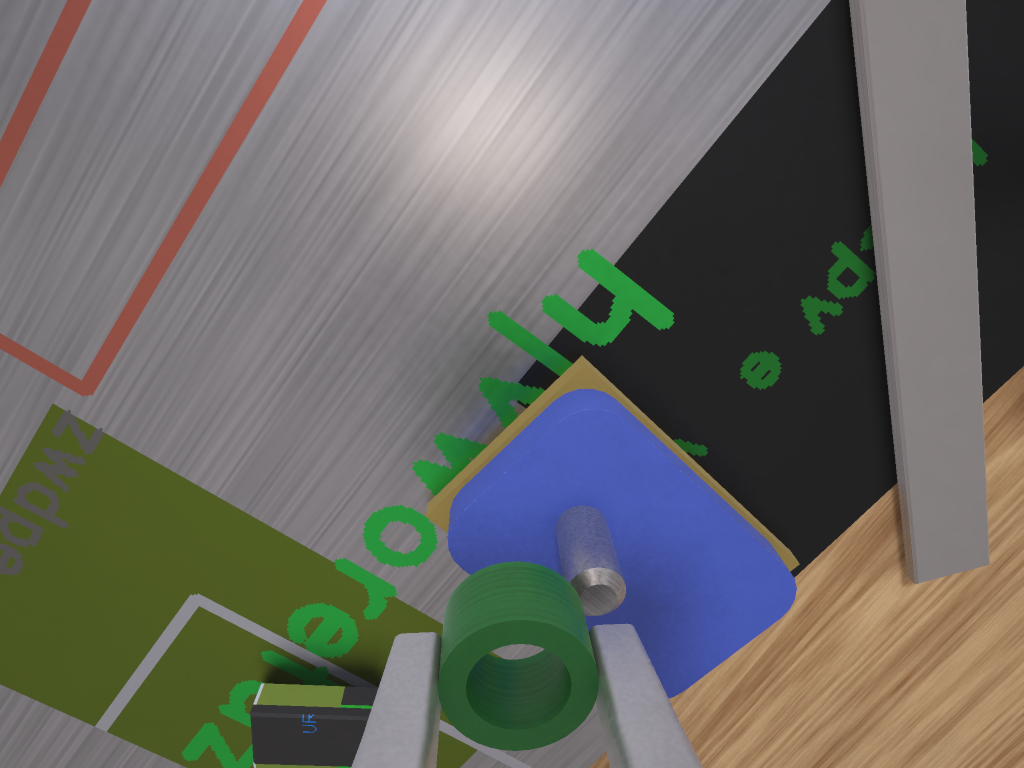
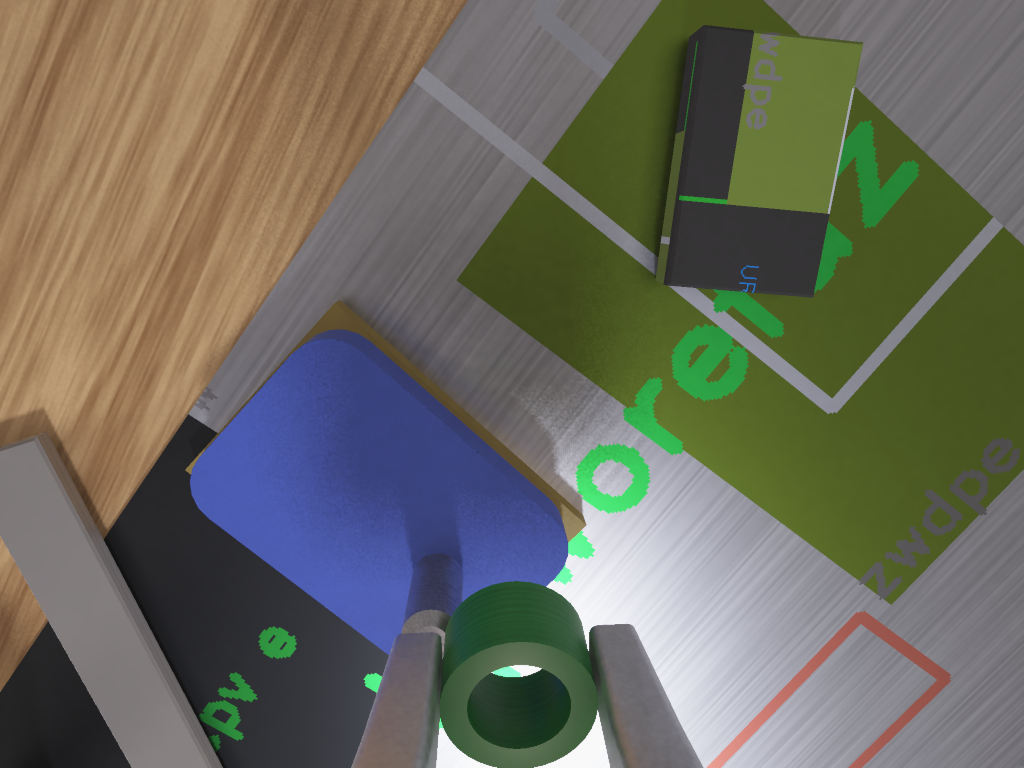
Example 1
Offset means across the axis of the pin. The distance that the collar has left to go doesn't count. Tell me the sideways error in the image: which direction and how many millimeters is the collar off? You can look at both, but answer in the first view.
Left, 14.8 mm
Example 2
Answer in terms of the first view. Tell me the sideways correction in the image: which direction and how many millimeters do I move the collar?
Right, 14.8 mm
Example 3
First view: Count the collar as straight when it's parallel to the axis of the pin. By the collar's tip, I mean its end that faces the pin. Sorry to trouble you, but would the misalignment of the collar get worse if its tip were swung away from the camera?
Yes
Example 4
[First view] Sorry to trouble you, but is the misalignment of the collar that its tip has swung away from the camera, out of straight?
Yes
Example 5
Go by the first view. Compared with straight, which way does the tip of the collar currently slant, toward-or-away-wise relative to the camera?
Away from the camera
